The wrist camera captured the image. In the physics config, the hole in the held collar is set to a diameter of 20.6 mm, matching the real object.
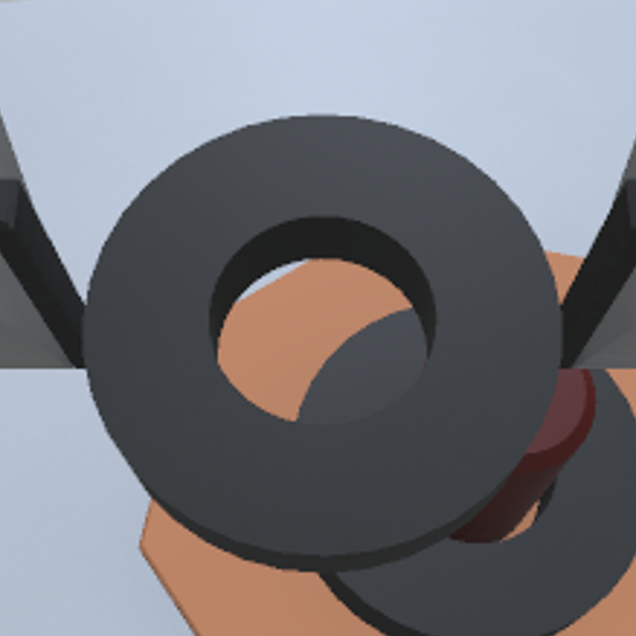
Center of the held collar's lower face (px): x=322, y=352
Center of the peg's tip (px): x=512, y=384
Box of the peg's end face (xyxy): [438, 319, 585, 453]
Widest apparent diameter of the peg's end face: 151 px
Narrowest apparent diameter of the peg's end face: 131 px
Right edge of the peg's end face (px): x=584, y=407
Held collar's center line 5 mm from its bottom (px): x=322, y=332
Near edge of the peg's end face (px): x=494, y=449
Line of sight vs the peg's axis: 28 degrees
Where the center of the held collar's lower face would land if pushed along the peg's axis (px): x=321, y=362
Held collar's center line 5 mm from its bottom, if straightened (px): x=325, y=329

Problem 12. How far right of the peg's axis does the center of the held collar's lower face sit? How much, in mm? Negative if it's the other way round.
-18.9

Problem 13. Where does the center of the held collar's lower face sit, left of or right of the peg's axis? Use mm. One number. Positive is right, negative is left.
-18.9

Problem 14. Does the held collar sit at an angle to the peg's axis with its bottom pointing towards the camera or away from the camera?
Away

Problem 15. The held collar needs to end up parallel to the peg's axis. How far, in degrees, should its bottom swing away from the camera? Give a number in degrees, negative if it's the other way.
-5
